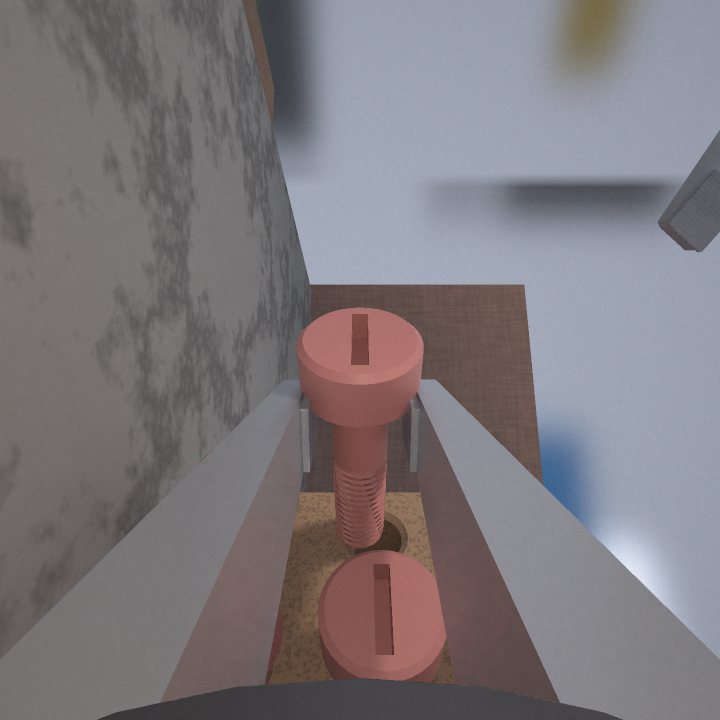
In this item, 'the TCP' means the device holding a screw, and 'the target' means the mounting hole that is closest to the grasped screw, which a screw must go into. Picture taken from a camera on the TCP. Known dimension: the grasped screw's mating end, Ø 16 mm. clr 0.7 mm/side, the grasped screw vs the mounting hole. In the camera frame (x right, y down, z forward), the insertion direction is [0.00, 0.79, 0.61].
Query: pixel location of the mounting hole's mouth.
(375, 536)

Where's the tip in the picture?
(359, 528)

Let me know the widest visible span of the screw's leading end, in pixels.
43 px

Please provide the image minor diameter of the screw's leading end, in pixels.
38 px

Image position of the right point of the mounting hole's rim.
(401, 537)

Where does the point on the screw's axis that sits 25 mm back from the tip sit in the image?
(359, 480)

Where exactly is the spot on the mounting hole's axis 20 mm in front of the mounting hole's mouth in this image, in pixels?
(377, 499)

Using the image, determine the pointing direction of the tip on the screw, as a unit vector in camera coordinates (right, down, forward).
[0.00, 0.79, 0.61]

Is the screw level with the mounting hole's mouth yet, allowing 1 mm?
no

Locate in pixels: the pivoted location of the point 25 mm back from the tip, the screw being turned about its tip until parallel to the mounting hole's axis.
(359, 479)

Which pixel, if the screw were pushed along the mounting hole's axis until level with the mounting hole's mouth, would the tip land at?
(359, 533)

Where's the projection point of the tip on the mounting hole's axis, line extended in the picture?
(376, 530)

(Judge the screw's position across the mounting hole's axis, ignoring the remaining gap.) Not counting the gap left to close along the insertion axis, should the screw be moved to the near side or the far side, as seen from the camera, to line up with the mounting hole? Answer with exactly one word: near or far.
near

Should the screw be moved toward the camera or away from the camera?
toward the camera
